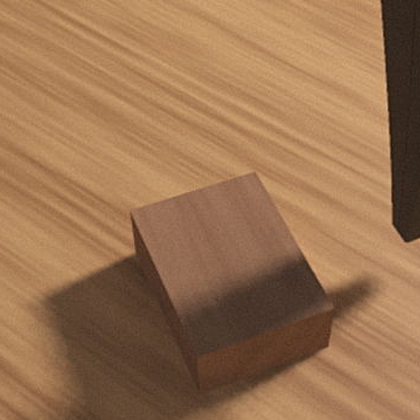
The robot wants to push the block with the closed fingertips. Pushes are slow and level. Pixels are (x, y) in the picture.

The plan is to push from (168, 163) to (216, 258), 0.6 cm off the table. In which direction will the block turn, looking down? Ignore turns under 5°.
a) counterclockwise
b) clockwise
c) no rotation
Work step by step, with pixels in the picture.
In the picture, it goes mostly down.
The center of mass is at (228, 278). Projected to the push's height, it's at (228, 285).
The push's line passes through the center of mass.
Pushing down, through the center of mass, slides it with almost no turn.
Answer: c
